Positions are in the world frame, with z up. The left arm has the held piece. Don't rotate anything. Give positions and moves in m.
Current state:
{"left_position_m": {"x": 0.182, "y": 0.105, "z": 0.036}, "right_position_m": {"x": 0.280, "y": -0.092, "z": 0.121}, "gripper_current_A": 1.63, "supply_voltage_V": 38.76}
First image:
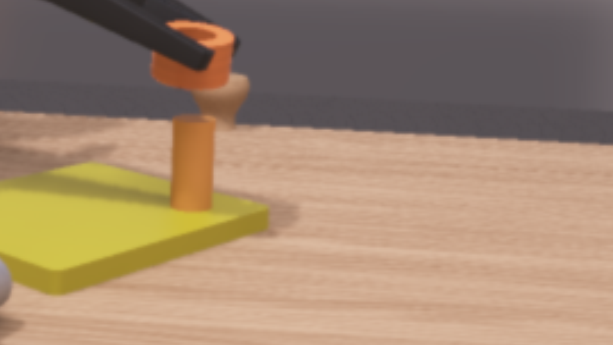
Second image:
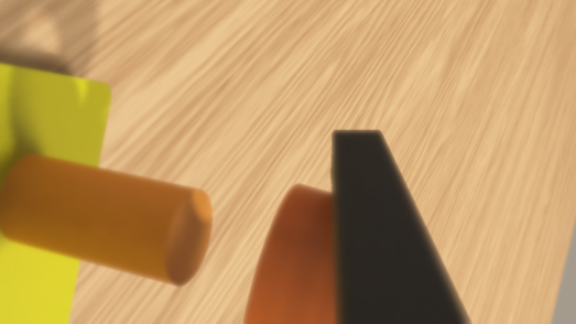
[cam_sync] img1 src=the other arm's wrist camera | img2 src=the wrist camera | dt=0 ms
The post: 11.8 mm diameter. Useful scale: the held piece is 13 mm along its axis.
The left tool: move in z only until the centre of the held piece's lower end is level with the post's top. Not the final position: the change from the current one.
{"x": 0.000, "y": 0.000, "z": -0.012}
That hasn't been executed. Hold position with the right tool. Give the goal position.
{"x": 0.280, "y": -0.092, "z": 0.121}
